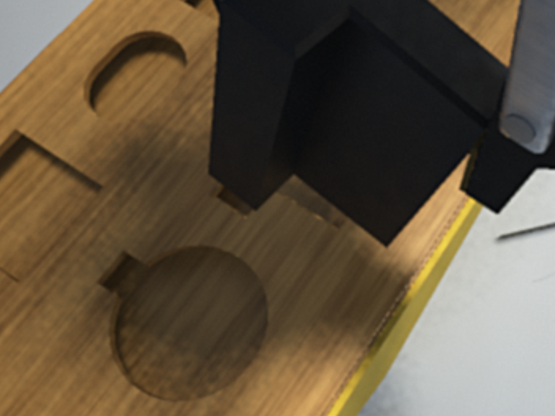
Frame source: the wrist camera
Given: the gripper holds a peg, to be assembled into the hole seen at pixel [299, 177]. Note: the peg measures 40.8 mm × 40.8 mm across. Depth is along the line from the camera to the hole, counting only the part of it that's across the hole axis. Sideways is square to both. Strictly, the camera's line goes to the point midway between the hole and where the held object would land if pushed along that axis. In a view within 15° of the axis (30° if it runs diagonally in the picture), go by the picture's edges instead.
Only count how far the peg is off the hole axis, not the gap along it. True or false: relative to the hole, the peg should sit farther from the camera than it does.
True
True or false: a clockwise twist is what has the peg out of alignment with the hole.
True
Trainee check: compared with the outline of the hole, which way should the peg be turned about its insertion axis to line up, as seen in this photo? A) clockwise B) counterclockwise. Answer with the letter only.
B
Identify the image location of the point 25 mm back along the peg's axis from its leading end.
(364, 119)
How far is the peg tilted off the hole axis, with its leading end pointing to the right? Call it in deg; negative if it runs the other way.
-21.7
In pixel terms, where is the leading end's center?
(336, 176)
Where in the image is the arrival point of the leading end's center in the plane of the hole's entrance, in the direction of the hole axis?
(356, 233)
